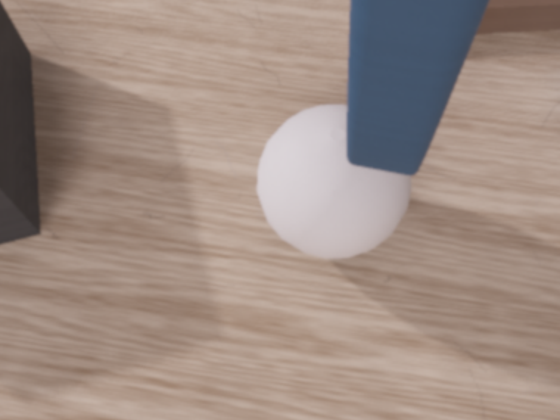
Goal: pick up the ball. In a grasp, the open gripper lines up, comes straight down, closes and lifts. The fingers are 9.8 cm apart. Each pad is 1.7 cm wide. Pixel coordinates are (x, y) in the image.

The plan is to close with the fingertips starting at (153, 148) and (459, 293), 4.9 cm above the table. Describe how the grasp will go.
The fingers miss it, and close on air.
